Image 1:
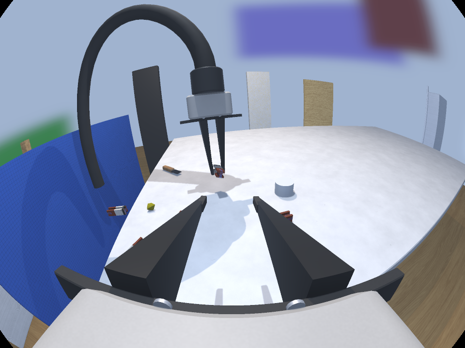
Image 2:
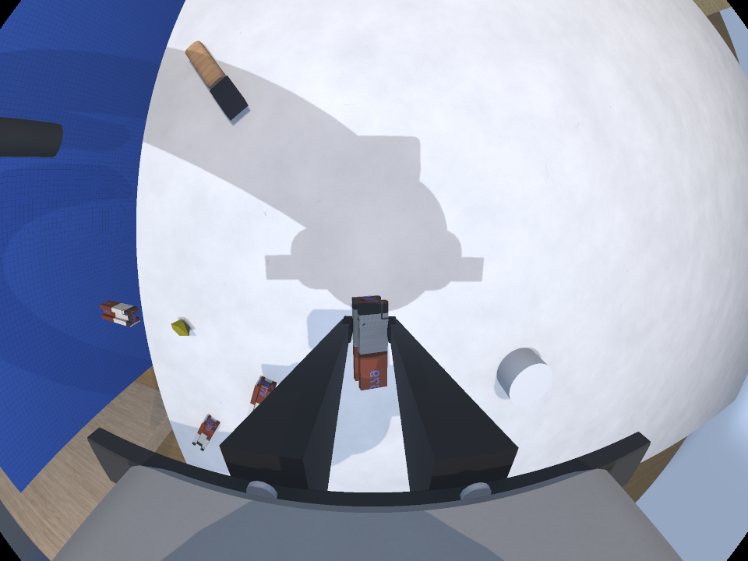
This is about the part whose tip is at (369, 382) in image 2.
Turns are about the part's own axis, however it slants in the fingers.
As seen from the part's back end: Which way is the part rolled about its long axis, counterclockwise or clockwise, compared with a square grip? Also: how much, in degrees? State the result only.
Counterclockwise, 18°
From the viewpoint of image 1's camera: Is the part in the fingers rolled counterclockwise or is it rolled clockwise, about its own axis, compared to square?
Clockwise
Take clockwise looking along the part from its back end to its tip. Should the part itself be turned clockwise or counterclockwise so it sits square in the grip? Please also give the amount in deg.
Clockwise, 18°
